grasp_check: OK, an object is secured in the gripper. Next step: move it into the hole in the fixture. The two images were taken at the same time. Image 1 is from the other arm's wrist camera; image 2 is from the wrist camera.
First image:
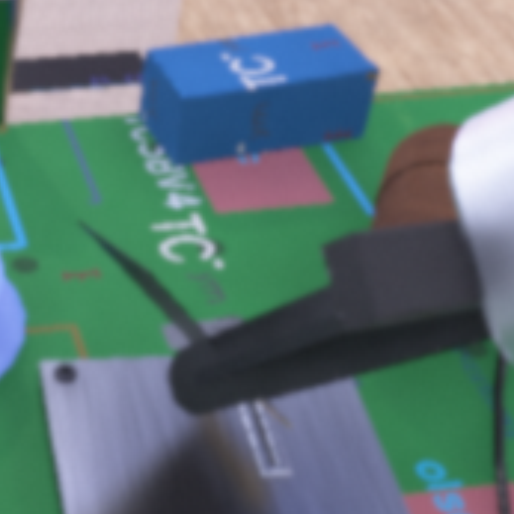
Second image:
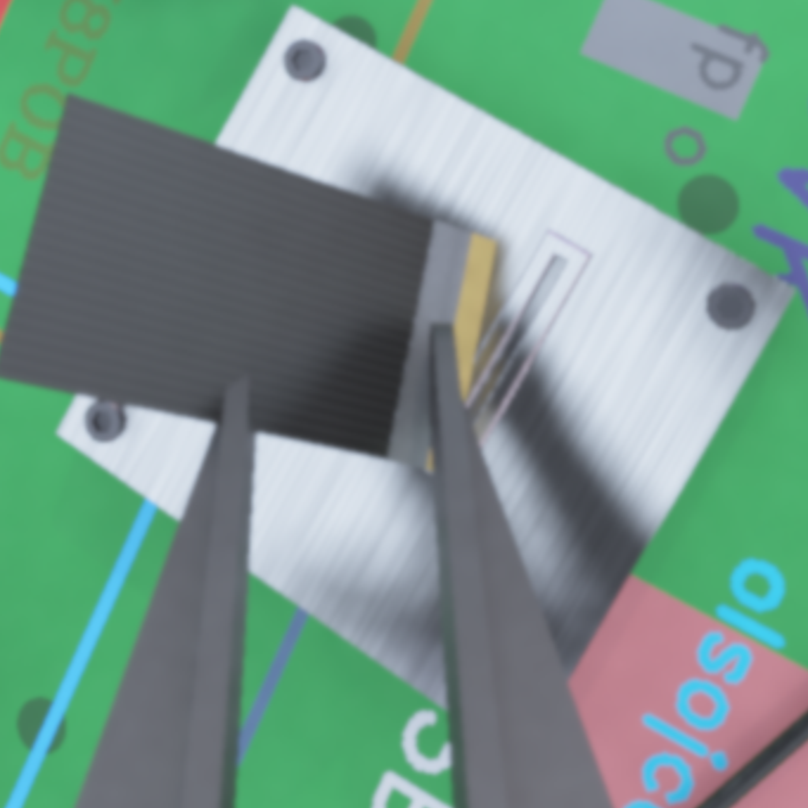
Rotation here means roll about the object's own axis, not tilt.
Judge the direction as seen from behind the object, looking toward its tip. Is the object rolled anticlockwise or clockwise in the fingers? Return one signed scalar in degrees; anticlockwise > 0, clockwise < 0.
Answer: -19
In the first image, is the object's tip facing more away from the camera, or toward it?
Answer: away
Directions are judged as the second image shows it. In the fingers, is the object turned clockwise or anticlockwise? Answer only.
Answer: clockwise
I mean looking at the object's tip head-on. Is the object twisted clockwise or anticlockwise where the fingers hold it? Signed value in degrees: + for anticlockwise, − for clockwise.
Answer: 19
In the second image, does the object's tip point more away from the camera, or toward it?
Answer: away
